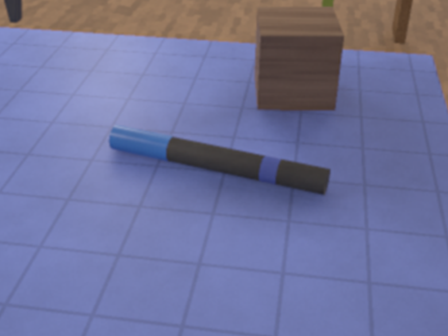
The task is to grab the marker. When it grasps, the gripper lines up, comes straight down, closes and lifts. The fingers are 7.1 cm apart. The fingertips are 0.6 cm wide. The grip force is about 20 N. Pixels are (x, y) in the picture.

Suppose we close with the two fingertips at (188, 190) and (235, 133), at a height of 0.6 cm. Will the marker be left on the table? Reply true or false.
false
